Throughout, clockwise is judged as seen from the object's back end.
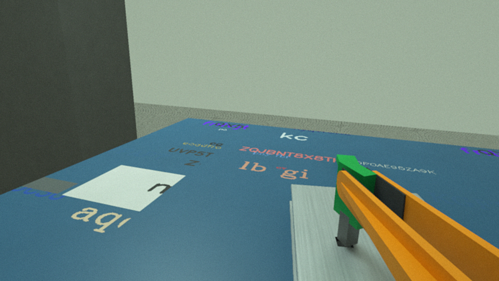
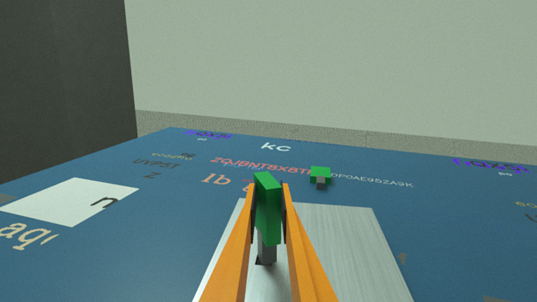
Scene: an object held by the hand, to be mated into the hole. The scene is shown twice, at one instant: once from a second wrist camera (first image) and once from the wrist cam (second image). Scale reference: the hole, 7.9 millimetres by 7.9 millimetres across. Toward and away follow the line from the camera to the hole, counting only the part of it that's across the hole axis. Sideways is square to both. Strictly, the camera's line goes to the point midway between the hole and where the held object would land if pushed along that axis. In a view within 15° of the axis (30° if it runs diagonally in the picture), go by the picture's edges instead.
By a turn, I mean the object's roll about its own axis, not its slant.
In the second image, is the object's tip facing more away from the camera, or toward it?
away

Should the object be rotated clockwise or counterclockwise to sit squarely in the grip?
clockwise
